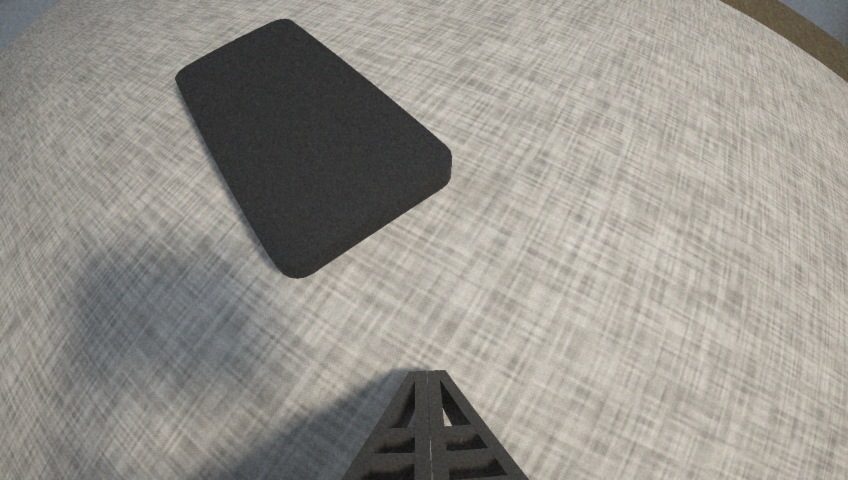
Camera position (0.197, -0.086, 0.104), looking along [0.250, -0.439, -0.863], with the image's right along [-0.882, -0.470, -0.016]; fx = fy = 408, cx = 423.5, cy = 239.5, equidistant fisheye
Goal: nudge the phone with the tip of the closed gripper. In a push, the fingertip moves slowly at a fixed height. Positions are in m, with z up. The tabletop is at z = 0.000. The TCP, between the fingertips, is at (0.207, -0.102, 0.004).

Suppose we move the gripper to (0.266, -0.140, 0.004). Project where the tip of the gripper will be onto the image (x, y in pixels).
(318, 182)

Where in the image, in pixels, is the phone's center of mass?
(282, 109)

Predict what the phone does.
It slides along with almost no turn.

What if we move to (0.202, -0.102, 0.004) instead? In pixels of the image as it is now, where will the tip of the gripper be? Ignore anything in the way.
(443, 389)
